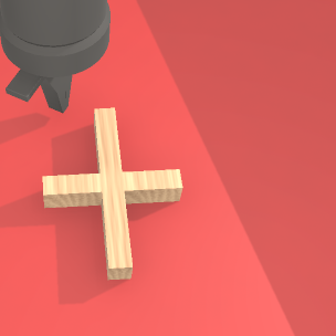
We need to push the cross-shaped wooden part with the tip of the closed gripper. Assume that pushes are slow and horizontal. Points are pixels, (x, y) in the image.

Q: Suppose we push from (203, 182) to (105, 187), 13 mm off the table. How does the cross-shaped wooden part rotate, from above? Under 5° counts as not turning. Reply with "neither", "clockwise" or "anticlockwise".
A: neither
